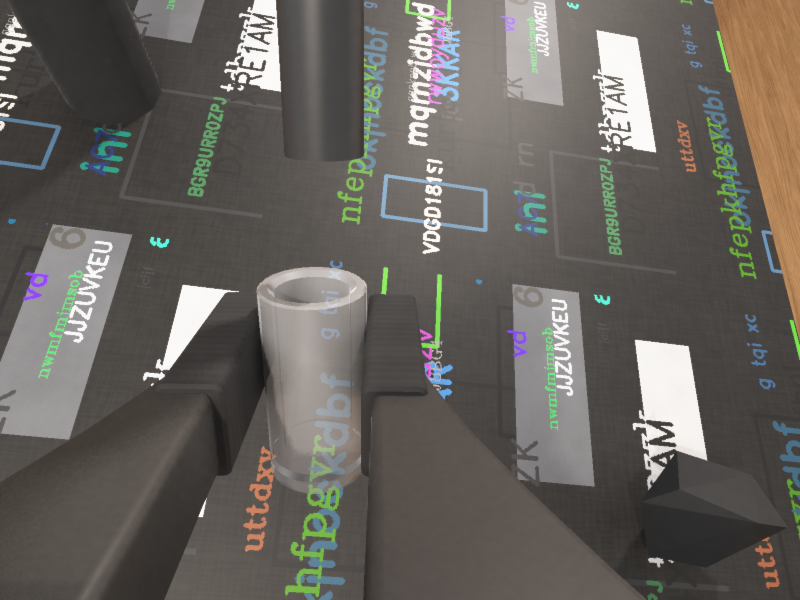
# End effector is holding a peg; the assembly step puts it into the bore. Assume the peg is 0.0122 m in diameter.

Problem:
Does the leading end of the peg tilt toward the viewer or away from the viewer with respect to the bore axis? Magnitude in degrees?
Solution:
0°
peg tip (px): (324, 154)
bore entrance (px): (312, 285)
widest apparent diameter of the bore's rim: 77 px
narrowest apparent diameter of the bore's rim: 29 px
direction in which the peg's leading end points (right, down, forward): [-0.02, 0.92, 0.40]
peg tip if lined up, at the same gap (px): (307, 155)
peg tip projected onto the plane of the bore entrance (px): (328, 283)
